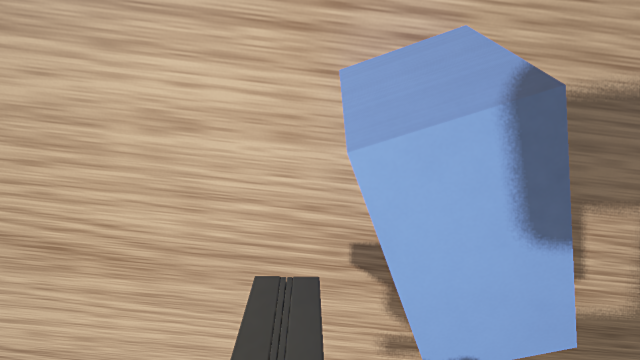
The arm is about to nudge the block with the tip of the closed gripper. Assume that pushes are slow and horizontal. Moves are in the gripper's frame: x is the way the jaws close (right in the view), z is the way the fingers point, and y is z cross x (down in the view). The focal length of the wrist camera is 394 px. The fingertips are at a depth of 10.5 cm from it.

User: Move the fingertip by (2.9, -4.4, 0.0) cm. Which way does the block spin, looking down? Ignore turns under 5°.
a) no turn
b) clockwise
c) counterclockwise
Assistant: b

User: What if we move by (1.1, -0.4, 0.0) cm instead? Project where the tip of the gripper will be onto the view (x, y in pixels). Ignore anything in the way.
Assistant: (327, 278)

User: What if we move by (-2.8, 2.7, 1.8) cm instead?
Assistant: (212, 305)

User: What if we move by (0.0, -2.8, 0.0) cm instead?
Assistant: (282, 205)
